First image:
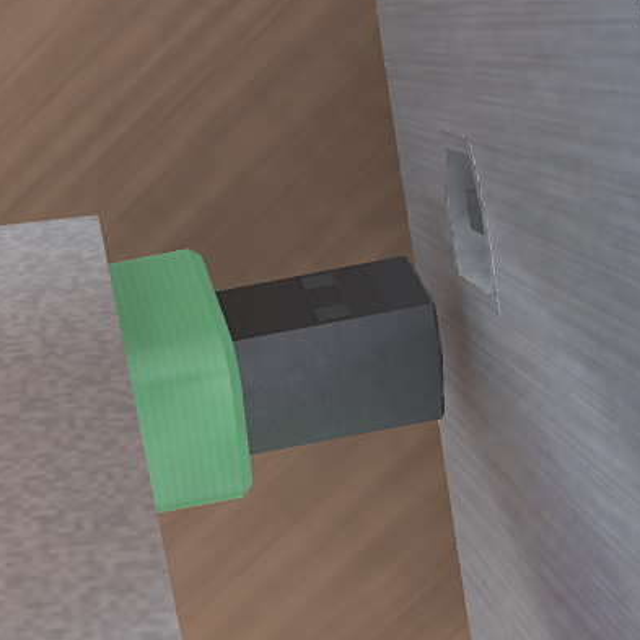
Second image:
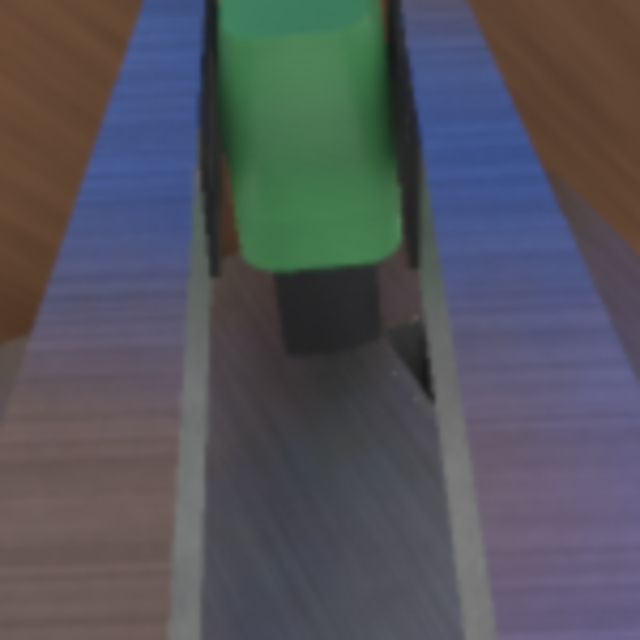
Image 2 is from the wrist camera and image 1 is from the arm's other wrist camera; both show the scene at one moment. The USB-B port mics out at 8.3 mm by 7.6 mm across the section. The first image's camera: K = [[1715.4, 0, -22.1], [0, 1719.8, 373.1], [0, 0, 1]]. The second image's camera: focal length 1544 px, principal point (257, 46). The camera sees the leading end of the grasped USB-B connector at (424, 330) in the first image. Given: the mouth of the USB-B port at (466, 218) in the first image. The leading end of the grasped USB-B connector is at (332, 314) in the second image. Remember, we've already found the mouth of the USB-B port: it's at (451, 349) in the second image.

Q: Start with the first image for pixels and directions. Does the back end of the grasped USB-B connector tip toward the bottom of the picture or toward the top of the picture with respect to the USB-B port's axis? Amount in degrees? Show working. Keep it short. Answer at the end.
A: Tip at (424, 330)
10 mm back along its center line: (257, 362)
If it were straight, that would be at (256, 360)
The difference has a component of 1.1 px toward the bottom of the picture
At about 16.77 px/mm, that's 1.1 / 16.77 = 0.1 mm
Its back end leans asin(0.1 / 10) = 1° that way, so its tip points toward the top of the picture
Answer: 1 degree down
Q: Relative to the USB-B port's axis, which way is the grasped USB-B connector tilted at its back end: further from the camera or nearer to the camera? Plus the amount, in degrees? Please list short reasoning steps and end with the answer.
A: If it were straight, the grasped USB-B connector would be seen about 80° from end-on
It's seen about 78° from end-on
Its back end leans 80 - 78 = 2° nearer to the camera, so its tip points further from the camera
Answer: 2 degrees nearer
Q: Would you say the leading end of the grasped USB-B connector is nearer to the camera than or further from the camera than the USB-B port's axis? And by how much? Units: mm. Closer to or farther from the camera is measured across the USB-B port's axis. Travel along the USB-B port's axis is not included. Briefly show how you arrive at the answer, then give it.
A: The first image: tip at (424, 330), USB-B port at (466, 218)
The second image: tip at (332, 314), USB-B port at (451, 349)
Let g be the gap along the axis, d the offset away from the first image's camera, and s the offset downward in the first image
s ≈ 5.9 mm
In the first image it looks 3.5 mm out along the axis: 0.98 g + 0.2 d - 0.01 s = 3.5
In the second image it looks -8.8 mm across the axis (right is positive): -0.58 d - 0.81 s = -8.8
Solving: g = 2.2 mm, d = 6.9 mm
Answer: 6.9 mm further
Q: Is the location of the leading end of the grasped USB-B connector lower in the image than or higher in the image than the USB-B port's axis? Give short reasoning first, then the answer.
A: Tip at (424, 330), USB-B port at (466, 218)
Gap along the axis ≈ 2.2 mm
Pushed straight in, it lands at (461, 323)
Its miss has a component of 102.5 px toward the bottom of the picture
Scale that way ≈ 17.51 px/mm
Offset = 102.5 / 17.51 = 5.9 mm
Answer: lower
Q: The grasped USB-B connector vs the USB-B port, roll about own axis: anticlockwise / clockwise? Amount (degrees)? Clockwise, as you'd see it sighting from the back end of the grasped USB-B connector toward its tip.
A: 23 degrees clockwise
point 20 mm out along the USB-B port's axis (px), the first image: (109, 285)
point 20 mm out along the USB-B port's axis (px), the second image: (434, 143)
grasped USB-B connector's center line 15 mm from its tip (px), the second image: (315, 169)
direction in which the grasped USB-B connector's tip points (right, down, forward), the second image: [0.11, 0.78, 0.61]
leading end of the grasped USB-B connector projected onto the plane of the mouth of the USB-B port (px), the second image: (335, 334)
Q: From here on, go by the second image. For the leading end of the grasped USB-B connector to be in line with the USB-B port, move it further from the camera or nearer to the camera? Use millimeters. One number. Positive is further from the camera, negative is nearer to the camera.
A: -2.7
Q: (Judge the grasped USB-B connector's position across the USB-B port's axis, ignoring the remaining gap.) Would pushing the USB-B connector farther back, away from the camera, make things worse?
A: Yes
